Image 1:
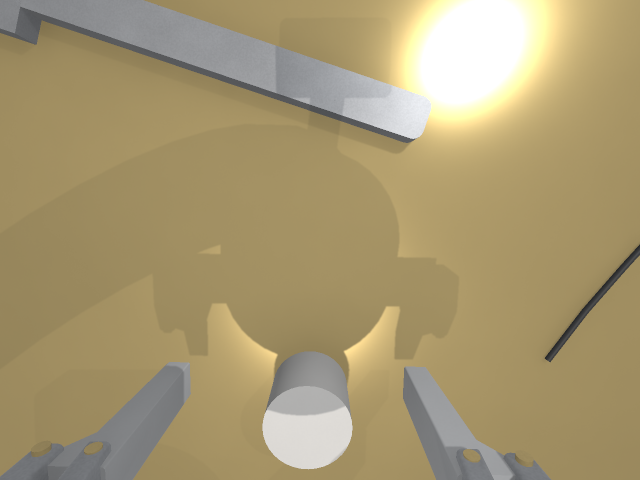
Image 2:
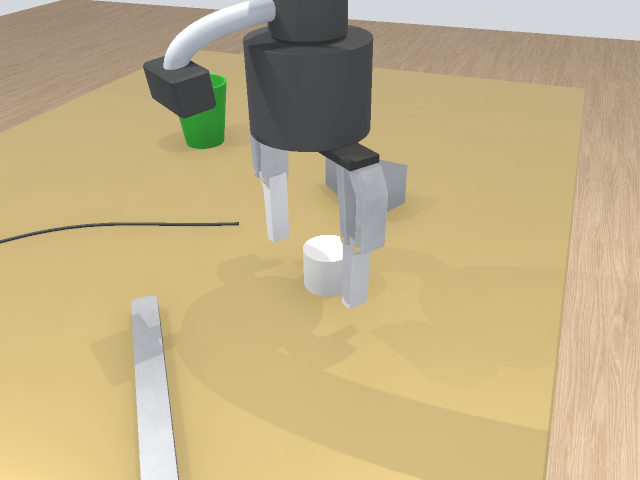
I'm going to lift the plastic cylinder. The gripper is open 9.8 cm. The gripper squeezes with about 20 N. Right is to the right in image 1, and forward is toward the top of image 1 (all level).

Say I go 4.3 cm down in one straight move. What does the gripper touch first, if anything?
The table
